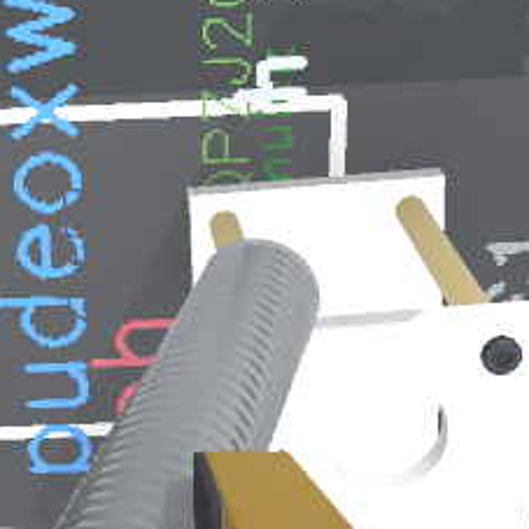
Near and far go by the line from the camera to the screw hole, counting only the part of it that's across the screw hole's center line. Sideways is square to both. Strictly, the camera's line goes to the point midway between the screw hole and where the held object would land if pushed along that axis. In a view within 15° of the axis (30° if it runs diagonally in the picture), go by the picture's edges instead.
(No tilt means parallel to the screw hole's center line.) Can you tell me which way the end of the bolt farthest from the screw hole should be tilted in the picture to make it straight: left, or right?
Right

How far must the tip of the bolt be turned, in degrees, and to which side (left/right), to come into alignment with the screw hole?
16 degrees, left

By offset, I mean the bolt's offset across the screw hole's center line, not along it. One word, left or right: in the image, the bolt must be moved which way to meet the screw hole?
right

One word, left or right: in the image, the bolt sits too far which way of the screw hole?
left

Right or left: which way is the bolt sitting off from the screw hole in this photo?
left

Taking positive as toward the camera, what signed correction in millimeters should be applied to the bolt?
-28.3 mm

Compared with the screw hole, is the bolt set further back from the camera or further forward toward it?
Further forward

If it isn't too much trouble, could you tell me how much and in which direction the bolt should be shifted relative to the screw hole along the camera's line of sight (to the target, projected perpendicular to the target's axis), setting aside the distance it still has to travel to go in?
28.3 mm away from the camera
